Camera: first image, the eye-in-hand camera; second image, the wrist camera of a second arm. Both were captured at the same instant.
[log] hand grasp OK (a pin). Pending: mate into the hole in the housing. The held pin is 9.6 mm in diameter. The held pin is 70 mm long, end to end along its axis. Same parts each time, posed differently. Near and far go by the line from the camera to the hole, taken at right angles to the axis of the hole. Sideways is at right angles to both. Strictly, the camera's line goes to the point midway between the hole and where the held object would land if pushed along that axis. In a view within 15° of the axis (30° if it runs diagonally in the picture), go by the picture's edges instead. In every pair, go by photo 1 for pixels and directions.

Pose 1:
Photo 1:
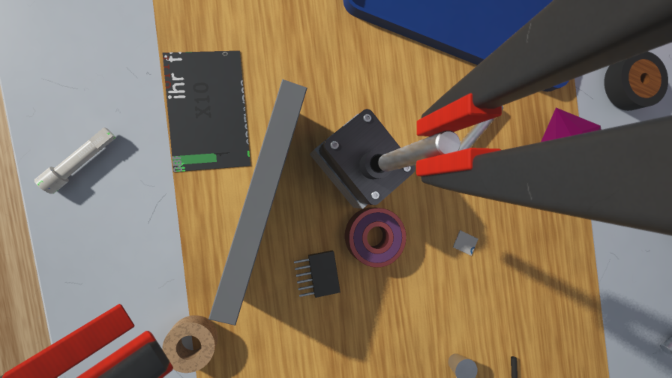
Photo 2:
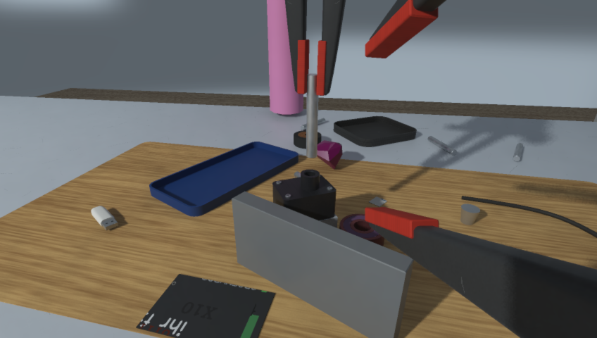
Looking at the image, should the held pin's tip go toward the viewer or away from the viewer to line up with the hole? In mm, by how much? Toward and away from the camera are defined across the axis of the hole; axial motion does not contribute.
Away, 1.4 mm
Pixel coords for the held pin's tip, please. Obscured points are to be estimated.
(386,162)
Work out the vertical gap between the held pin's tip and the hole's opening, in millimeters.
17.2 mm

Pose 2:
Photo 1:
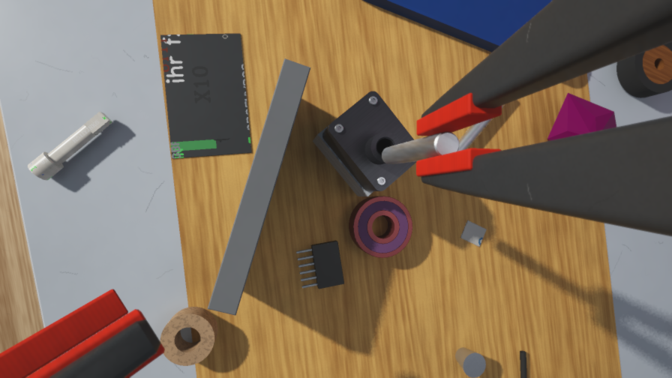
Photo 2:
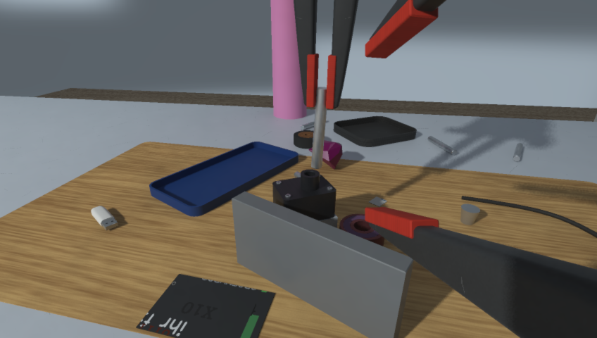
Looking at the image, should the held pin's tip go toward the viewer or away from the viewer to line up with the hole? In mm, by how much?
Away, 2.1 mm
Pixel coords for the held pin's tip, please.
(389,155)
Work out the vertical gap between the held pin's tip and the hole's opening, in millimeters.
7.4 mm
